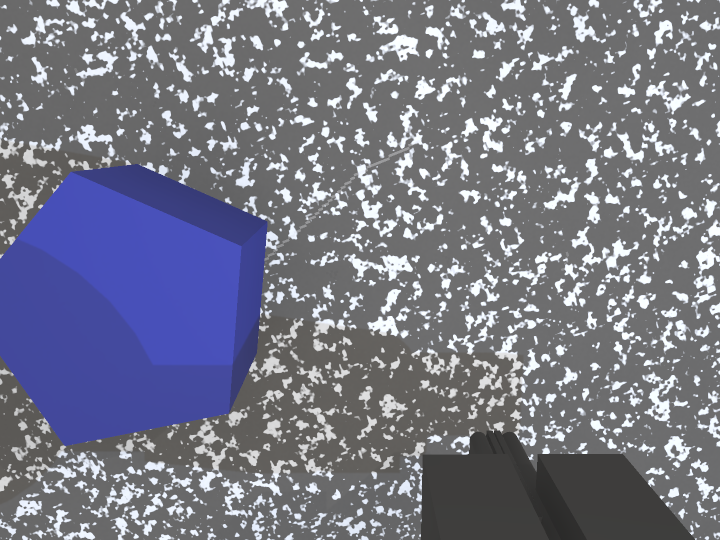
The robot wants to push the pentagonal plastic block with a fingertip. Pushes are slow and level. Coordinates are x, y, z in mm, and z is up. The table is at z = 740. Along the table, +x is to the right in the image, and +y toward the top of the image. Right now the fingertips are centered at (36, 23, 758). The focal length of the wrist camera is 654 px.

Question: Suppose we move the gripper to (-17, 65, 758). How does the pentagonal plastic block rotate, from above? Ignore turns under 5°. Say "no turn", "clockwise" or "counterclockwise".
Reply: counterclockwise

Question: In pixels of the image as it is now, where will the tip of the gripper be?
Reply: (204, 258)

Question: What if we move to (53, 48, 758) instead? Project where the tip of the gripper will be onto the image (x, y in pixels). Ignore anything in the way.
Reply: (587, 348)
